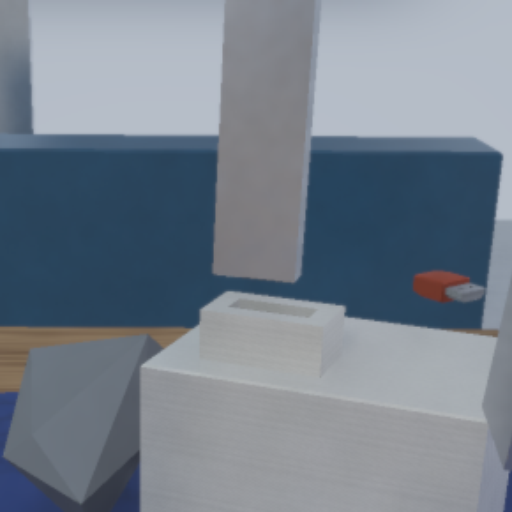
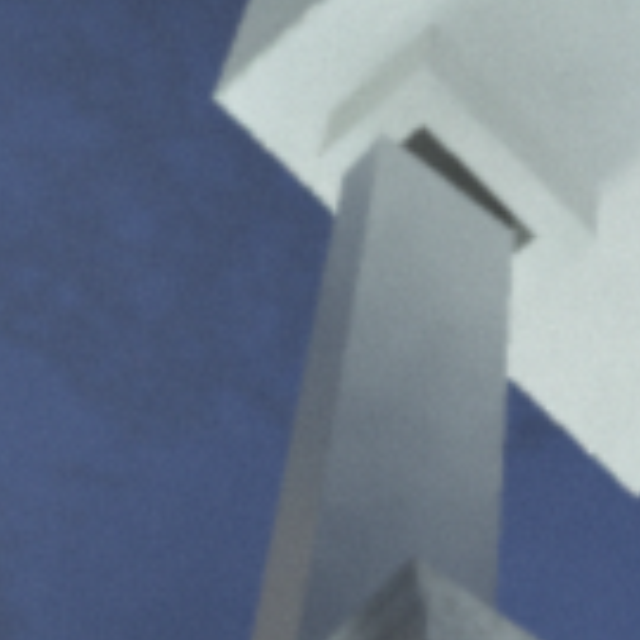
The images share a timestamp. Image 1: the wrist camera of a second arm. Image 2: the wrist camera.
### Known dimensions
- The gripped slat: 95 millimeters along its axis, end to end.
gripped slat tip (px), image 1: [256, 275]
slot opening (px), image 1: [273, 307]
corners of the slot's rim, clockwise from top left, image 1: [227, 306], [239, 298], [318, 309], [308, 317]
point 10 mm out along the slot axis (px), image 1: [275, 254]
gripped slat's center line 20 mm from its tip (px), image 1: [263, 163]
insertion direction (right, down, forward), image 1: [-0.01, 0.92, 0.40]
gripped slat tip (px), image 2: [428, 202]
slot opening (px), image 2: [457, 200]
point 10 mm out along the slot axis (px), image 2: [449, 256]
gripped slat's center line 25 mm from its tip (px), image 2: [410, 358]
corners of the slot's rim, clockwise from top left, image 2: [376, 162], [423, 123], [538, 236], [491, 273]
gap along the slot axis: 5.6 mm
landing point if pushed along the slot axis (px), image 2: [433, 172]
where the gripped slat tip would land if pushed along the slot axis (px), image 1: [255, 305]
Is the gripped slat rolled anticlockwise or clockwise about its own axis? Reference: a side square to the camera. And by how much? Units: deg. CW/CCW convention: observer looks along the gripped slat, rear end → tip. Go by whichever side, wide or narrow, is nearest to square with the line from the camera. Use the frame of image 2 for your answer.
34° clockwise
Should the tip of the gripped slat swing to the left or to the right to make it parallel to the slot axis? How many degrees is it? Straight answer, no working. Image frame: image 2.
1° right
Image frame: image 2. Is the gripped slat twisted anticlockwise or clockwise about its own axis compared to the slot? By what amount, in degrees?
7° anticlockwise
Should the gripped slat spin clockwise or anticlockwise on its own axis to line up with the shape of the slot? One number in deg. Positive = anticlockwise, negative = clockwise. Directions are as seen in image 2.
-7
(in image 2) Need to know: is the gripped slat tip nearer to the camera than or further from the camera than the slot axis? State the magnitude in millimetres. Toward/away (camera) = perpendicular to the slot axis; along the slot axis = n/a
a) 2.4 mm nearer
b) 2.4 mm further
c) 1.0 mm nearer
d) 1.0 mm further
a
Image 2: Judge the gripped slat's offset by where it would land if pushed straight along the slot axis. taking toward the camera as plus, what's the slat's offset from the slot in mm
+2.4 mm
